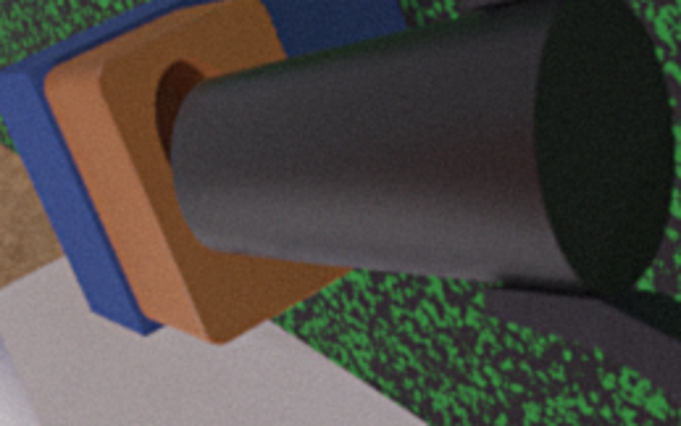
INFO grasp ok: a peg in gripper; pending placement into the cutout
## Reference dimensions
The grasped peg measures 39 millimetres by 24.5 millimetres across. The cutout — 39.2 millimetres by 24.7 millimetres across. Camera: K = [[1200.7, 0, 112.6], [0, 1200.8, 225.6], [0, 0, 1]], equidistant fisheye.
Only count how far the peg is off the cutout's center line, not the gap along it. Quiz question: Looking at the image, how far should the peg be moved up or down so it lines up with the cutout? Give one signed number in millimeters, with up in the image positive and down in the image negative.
+7 mm
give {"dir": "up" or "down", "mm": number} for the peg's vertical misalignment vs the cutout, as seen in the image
{"dir": "down", "mm": 7}
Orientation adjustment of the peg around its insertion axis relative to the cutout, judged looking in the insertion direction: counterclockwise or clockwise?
counterclockwise
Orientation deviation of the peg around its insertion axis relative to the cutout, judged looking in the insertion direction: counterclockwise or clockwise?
clockwise
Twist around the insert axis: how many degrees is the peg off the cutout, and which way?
22°, clockwise
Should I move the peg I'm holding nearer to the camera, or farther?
I should move it farther.
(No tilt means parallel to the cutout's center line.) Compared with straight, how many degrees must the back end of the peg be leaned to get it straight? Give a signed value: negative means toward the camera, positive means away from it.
+2°
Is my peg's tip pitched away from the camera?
Yes.
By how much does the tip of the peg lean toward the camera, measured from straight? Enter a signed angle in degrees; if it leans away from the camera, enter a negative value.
-2°
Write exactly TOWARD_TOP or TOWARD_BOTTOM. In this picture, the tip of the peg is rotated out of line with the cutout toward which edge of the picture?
TOWARD_BOTTOM
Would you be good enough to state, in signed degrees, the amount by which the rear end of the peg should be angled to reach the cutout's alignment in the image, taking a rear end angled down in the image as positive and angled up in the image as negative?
+4°
